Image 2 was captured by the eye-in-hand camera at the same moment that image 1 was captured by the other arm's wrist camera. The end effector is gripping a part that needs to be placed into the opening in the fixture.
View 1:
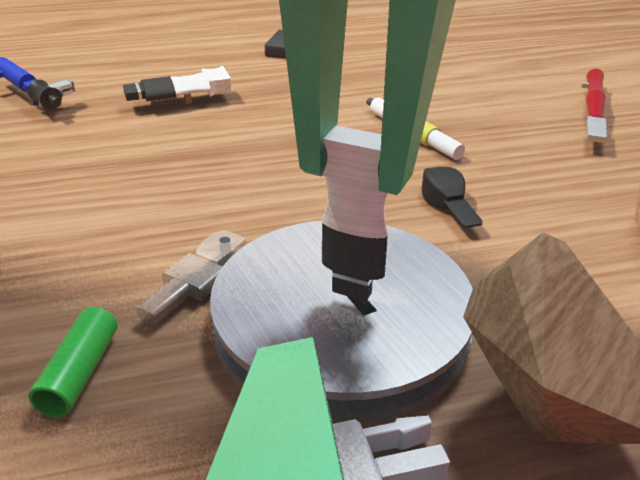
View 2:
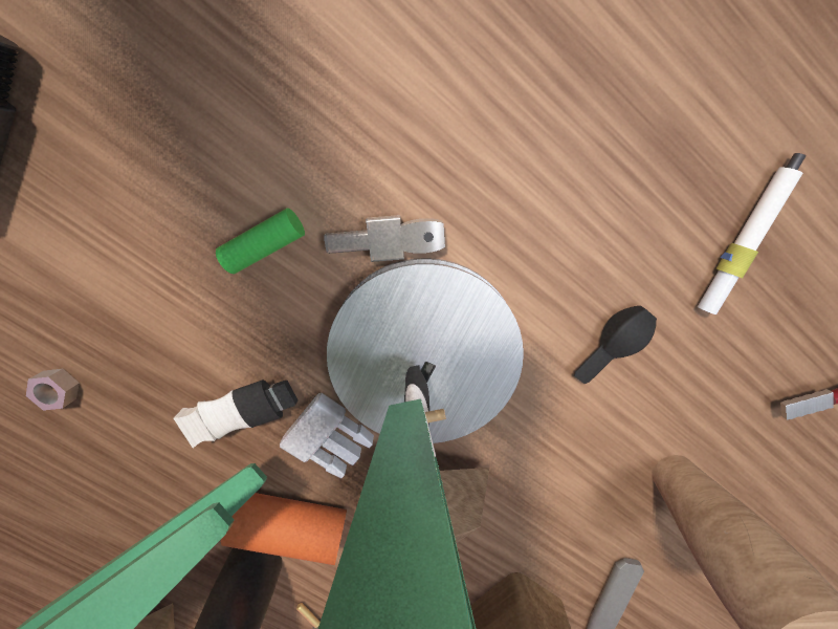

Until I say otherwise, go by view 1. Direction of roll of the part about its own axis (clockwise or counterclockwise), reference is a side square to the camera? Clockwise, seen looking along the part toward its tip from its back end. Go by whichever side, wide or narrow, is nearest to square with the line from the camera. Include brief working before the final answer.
Across its tip, its midline runs from (335, 288) to (368, 297)
Square to the camera, that would run from (333, 292) to (370, 293)
So it's rolled about 20° clockwise
Final answer: clockwise
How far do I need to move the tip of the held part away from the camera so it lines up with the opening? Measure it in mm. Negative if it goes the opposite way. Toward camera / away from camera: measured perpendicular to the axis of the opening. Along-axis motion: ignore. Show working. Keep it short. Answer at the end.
View 1: tip at (351, 293), opening at (360, 301)
View 2: tip at (417, 377), opening at (424, 375)
Let g be the gap along the axis, d the offset away from view 1's camera, and s the offset to the right in view 1
s ≈ -2.8 mm
In view 1 it looks 2.5 mm out along the axis: 0.76 g + 0.65 d + 0.01 s = 2.5
In view 2 it looks -3.0 mm across the axis (right is positive): 0.86 d + 0.51 s = -3.0
Solving: g = 4.9 mm, d = -1.8 mm
Final answer: 1.8
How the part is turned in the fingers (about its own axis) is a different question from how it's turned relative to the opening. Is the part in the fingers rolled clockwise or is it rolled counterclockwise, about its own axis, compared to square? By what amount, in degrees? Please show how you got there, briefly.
Across its tip, its midline runs from (335, 288) to (368, 297)
Square in the fingers, that would run from (335, 288) to (368, 297)
So it's rolled about 0°
Final answer: 0 degrees
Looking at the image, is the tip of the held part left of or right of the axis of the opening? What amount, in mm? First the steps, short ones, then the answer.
Tip at (351, 293), opening at (360, 301)
Gap along the axis ≈ 4.8 mm
Pushed straight in, it lands at (351, 305)
Its miss has a component of 8.9 px left
Scale that way ≈ 3.23 px/mm
Offset = 8.9 / 3.23 = 2.8 mm
Final answer: 2.8 mm left
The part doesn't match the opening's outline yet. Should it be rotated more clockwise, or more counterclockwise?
It should be rotated more clockwise.
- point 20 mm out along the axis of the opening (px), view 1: (363, 249)
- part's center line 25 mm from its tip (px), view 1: (354, 224)
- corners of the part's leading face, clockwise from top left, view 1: (337, 284), (371, 293), (366, 301), (332, 292)
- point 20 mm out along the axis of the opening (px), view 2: (425, 399)
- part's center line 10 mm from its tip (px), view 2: (417, 389)
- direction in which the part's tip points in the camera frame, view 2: [0.00, -0.32, 0.95]
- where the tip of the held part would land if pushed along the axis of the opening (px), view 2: (417, 372)
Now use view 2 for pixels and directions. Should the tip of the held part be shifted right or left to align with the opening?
right
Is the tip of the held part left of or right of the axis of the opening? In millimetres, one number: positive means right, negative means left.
-3.0
